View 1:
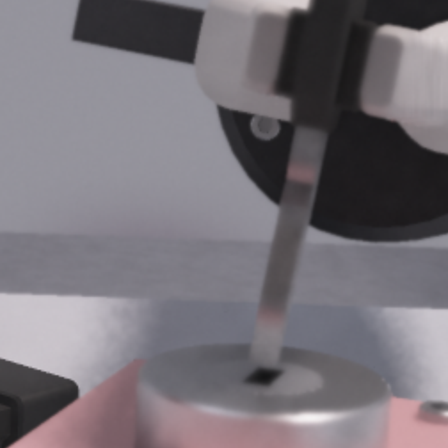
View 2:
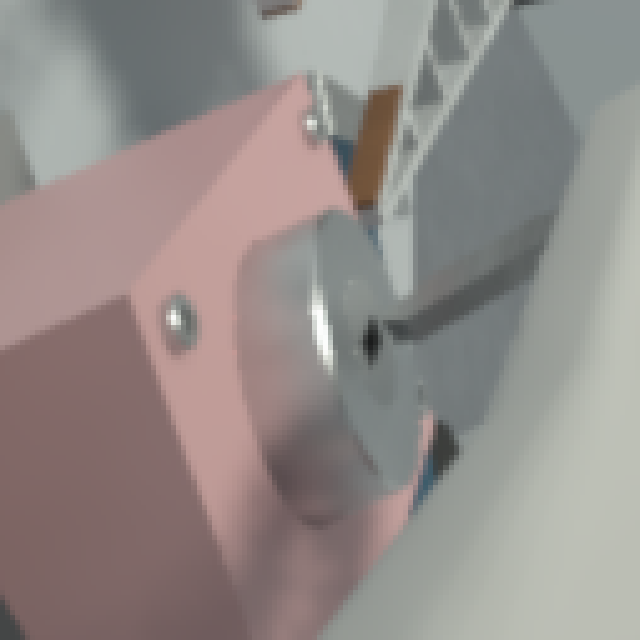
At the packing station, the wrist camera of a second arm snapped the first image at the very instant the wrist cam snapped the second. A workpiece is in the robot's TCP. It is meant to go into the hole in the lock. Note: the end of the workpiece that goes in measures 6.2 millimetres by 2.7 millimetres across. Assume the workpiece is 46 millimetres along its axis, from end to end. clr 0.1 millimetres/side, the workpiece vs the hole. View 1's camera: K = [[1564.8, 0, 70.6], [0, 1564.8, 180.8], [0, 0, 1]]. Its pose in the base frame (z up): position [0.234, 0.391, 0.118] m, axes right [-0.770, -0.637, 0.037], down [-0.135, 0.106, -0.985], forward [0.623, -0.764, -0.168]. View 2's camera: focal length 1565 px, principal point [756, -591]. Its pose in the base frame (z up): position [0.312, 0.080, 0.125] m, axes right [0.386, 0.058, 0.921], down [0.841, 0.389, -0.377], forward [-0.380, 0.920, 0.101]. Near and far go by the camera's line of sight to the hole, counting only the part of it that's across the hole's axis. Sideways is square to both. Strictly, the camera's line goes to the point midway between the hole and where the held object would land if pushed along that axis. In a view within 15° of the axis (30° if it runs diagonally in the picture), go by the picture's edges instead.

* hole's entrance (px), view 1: [263, 376]
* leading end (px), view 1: [262, 362]
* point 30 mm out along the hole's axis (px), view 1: [281, 88]
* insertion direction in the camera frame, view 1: [-0.04, 0.99, 0.17]
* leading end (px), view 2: [390, 326]
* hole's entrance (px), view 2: [371, 341]
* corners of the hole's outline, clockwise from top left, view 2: [372, 312], [382, 340], [370, 371], [359, 342]
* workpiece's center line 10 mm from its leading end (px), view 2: [477, 277]
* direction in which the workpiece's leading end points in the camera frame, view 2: [-0.87, 0.50, 0.00]
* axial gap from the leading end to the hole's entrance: 2 mm
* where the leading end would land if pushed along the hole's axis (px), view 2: [373, 334]
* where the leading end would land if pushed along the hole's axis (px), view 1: [261, 380]
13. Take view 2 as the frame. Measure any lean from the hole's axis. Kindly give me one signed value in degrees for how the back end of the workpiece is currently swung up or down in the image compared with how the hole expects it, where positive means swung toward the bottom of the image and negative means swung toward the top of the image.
-4°
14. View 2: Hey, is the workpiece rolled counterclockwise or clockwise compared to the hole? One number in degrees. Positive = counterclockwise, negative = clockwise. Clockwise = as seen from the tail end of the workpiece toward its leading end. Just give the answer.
8
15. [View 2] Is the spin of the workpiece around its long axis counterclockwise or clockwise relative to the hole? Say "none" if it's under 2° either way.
counterclockwise
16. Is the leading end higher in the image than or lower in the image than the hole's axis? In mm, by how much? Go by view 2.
0 mm
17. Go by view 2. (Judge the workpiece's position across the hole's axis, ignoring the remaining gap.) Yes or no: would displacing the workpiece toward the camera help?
Yes
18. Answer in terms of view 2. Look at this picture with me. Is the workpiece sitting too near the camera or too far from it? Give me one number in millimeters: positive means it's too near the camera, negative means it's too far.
-1 mm
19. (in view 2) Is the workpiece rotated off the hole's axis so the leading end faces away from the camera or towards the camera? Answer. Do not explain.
away
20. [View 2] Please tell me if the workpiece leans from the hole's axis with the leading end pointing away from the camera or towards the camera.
away
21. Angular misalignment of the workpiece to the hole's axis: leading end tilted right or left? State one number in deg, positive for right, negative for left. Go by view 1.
-8
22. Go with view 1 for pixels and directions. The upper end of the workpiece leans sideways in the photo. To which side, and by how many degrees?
Right, 8°
